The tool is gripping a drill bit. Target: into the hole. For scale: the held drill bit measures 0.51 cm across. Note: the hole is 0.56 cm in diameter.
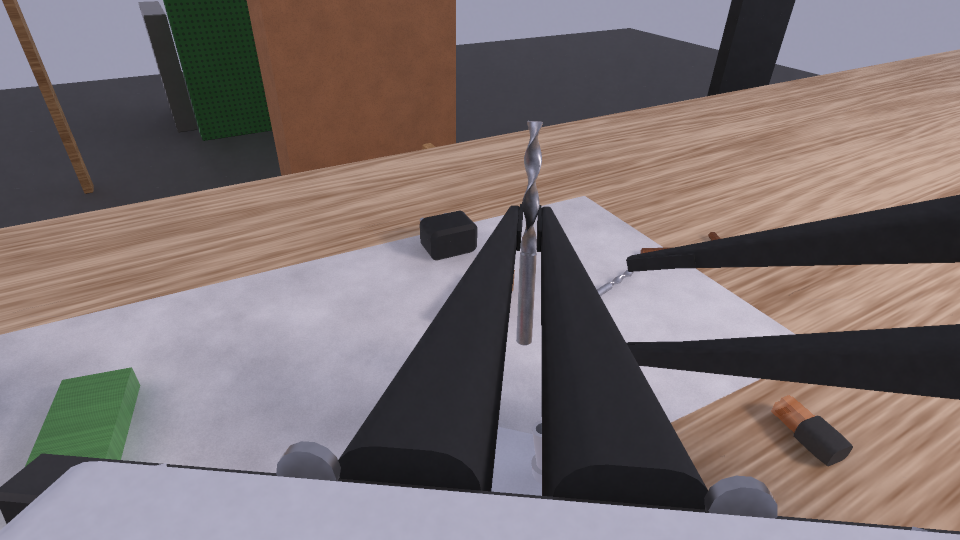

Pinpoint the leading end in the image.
[524, 342]

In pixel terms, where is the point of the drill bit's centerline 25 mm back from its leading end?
[527, 271]

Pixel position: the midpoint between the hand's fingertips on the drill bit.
[530, 213]

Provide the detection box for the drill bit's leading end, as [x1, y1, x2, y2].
[517, 339, 530, 345]

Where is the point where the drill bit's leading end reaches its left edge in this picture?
[517, 342]

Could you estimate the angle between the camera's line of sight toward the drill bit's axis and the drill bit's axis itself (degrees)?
60°

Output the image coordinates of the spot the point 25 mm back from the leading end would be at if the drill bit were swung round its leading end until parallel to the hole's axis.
[515, 277]

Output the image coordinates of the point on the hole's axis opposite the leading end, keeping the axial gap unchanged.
[532, 335]

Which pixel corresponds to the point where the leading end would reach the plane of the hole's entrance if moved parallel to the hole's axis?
[535, 435]

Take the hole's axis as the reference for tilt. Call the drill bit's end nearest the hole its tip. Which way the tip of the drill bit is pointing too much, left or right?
It points too much to the left.

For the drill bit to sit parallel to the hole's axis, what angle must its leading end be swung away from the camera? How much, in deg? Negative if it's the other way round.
8

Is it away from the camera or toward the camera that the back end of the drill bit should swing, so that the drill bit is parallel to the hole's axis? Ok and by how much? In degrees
toward, 8°

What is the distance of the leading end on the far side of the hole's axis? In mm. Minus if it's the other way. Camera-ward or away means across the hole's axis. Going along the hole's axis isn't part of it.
-3

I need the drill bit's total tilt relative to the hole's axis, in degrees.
12°
